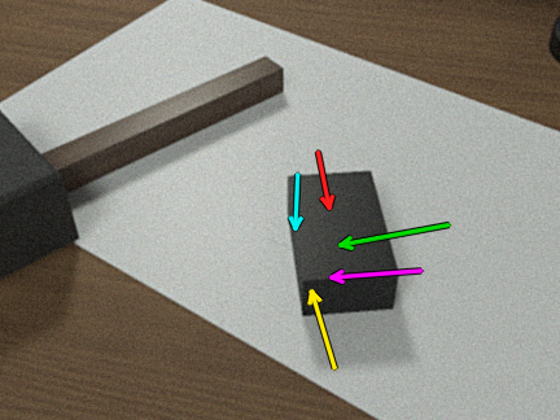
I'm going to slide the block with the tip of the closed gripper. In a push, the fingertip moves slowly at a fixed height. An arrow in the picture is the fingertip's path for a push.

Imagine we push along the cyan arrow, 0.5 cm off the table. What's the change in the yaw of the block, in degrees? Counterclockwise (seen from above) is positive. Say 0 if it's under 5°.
21

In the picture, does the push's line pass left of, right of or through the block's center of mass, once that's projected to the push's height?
Left of it

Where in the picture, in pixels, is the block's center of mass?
(338, 240)

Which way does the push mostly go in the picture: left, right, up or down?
down

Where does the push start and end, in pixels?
From (297, 174) to (295, 228)
